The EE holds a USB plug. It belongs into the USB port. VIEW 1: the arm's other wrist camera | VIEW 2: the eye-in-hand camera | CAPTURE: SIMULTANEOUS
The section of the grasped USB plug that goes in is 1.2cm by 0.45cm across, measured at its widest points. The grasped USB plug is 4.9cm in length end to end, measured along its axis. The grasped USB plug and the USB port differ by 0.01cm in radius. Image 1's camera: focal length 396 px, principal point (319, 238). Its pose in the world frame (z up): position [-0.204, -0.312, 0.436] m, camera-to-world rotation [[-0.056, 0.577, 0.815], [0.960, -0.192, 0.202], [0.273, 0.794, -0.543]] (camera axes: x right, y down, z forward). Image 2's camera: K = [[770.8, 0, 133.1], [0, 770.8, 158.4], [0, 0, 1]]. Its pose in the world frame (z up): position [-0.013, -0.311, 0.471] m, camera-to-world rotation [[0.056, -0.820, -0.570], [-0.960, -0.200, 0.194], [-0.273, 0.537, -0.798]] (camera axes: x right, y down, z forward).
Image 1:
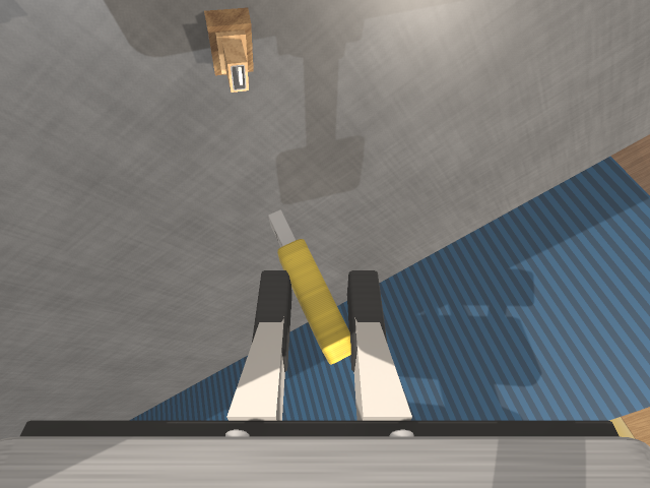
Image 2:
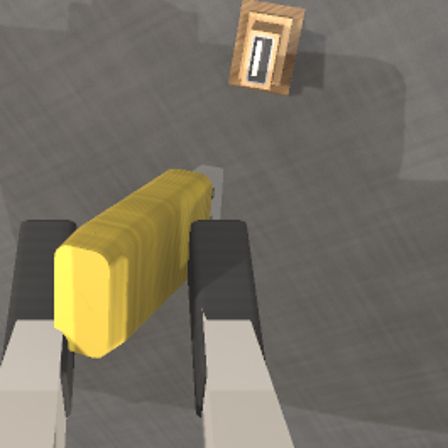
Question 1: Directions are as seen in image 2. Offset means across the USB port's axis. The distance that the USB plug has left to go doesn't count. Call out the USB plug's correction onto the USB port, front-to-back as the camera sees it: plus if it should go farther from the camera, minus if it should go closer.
-8.8 mm

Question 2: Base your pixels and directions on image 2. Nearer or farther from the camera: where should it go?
nearer

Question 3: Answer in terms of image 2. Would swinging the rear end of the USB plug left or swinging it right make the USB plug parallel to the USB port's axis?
right

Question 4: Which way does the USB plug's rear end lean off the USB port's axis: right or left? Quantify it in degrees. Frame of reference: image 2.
12.3° left
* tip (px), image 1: (275, 218)
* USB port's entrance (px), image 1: (238, 77)
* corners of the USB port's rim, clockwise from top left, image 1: (231, 66), (243, 65), (245, 88), (234, 89)
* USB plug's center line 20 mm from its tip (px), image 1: (301, 271)
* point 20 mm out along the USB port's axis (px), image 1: (247, 115)
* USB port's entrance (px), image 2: (259, 60)
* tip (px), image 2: (210, 196)
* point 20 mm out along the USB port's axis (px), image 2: (251, 79)
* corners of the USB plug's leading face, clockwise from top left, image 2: (201, 164), (224, 168), (219, 228), (197, 224)
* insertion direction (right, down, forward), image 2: [0.26, -0.35, 0.90]
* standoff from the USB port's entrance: 71.1 mm
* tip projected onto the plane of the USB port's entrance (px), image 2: (254, 92)
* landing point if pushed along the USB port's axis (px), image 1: (237, 60)

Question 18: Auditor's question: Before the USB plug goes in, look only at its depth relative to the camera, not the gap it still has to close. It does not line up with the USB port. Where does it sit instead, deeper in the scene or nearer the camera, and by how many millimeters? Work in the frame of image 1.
Nearer the camera, 9.0 mm
